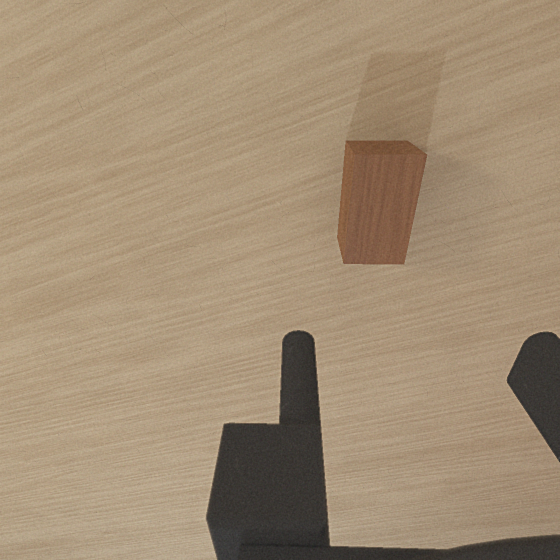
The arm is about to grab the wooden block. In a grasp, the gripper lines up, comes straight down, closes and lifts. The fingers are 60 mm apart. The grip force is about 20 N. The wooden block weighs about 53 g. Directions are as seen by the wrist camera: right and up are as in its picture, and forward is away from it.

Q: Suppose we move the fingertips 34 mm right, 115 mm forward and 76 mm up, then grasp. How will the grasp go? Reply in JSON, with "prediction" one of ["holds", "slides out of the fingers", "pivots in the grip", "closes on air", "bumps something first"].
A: {"prediction": "bumps something first"}

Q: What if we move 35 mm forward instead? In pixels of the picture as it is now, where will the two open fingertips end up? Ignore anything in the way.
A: (305, 339) and (456, 340)

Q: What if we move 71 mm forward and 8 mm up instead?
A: (300, 312) and (419, 313)
